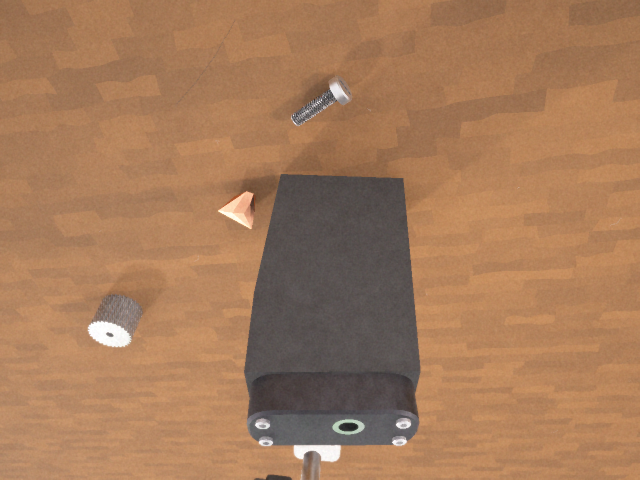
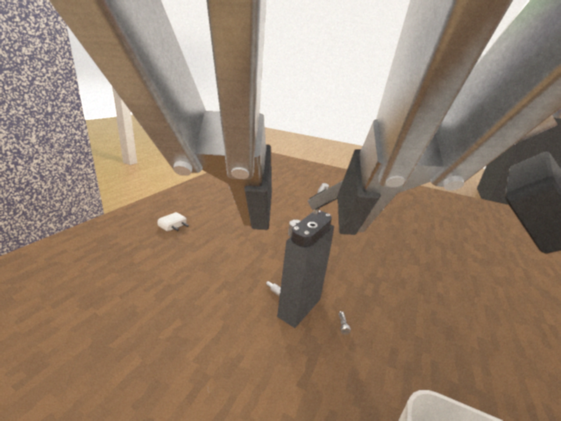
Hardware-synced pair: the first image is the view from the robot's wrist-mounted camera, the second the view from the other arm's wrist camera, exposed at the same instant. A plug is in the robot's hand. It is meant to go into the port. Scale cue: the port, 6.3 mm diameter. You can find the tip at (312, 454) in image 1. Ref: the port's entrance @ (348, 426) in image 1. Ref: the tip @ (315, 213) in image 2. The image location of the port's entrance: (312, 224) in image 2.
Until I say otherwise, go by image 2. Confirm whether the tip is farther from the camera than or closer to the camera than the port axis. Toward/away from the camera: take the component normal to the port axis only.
farther
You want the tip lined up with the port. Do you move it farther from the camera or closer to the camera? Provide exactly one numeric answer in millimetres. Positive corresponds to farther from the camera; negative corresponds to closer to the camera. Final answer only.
-12
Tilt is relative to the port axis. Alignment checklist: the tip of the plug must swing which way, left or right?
right
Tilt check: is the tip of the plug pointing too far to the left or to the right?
left
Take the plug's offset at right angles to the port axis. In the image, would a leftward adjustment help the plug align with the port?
Yes
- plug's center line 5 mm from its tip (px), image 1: (311, 469)
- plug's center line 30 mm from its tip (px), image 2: (324, 188)
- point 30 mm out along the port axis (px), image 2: (315, 198)
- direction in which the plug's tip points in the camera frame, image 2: [-0.23, 0.83, 0.51]
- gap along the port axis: 7 mm
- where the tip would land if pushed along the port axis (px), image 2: (314, 219)
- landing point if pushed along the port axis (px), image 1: (312, 433)
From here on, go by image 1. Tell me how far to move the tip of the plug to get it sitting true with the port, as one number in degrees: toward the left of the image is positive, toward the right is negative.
5°
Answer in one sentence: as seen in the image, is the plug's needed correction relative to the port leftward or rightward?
Its needed correction is rightward.
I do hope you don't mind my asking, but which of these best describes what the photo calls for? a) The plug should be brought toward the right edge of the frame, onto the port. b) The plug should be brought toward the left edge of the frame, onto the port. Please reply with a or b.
a
